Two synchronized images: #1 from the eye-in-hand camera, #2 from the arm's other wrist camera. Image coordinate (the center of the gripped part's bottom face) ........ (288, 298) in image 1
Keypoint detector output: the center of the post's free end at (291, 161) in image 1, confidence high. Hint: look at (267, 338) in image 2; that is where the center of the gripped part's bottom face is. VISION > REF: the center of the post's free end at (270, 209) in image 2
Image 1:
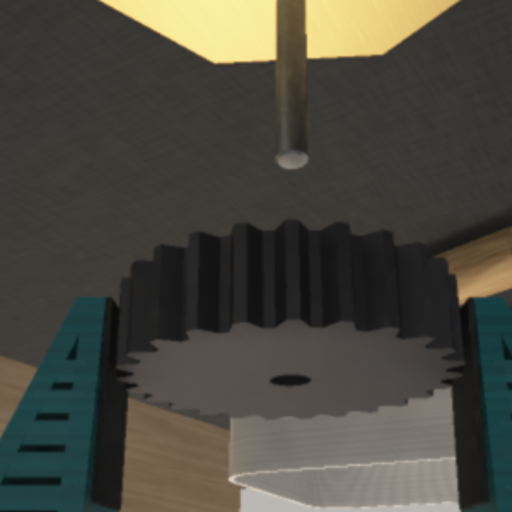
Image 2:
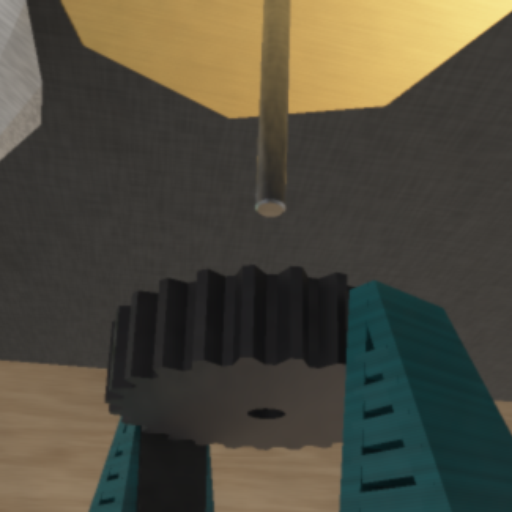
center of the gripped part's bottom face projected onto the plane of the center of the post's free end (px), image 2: (271, 212)
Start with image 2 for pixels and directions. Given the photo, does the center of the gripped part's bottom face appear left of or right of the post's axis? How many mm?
0.3 mm right
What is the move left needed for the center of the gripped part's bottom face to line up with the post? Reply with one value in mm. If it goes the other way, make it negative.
0.3
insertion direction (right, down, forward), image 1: [0.00, -0.94, 0.33]
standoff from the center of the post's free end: 22.5 mm
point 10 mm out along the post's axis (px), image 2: (268, 263)
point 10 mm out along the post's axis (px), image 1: (292, 219)
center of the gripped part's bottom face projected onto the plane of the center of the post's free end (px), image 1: (288, 164)
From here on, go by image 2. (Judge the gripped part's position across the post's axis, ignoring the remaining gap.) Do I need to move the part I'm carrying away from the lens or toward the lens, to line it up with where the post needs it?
I need to move it toward the lens.
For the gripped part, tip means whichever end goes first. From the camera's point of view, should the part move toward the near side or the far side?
Toward the near side.
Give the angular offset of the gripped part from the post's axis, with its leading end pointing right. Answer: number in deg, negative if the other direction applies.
-0.8
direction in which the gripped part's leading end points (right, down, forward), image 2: [0.02, -0.94, 0.33]
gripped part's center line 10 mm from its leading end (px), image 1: (290, 364)
